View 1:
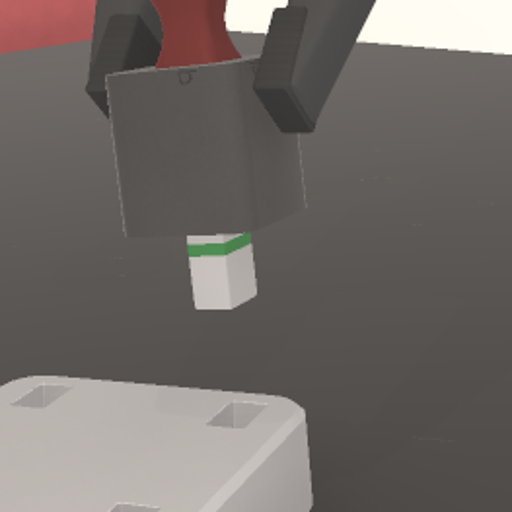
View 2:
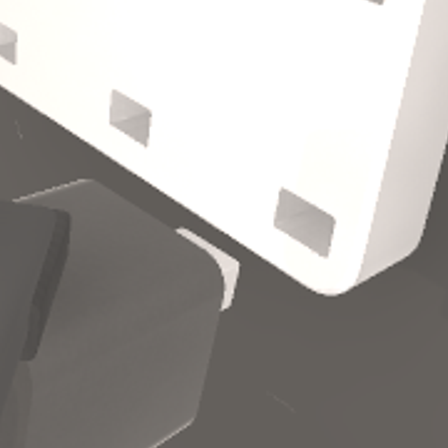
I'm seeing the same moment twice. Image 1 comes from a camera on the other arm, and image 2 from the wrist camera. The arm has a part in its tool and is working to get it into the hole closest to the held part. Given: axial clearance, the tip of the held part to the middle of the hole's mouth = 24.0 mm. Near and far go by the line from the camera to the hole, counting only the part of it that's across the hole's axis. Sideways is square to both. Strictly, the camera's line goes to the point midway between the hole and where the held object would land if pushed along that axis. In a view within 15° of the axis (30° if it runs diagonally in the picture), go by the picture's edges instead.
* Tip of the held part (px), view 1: x=226, y=302
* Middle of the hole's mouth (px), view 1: x=237, y=414
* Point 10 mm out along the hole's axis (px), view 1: x=232, y=367
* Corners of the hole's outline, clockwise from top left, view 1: x=204, y=424, x=231, y=400, x=268, y=403, x=243, y=428
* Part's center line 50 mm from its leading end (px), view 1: x=197, y=55
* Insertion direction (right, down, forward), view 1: [0.09, 0.98, 0.19]
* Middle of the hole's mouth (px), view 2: x=302, y=222
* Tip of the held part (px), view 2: x=206, y=265
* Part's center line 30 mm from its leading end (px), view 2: x=61, y=333
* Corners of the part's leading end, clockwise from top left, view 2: x=183, y=227, x=240, y=262, x=230, y=305, x=175, y=268
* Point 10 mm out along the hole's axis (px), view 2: x=265, y=239
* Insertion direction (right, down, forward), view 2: [0.68, -0.20, 0.70]
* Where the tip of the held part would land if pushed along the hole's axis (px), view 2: x=302, y=222
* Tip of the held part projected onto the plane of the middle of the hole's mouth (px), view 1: x=237, y=414
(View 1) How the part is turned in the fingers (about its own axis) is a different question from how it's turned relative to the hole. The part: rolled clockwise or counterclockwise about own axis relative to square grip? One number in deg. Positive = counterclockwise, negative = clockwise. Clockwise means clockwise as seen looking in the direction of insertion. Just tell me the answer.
0
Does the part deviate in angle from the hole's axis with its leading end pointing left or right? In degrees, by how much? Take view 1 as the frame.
Right, 1°
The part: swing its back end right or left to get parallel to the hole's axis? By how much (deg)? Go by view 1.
Right, 1°
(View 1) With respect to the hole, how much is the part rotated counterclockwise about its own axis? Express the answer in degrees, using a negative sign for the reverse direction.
-1
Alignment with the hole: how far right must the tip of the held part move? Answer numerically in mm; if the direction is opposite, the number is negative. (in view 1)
0
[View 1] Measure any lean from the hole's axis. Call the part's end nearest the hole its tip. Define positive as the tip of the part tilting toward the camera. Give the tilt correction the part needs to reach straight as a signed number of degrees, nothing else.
-5
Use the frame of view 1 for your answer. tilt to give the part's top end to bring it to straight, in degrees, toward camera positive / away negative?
+5°
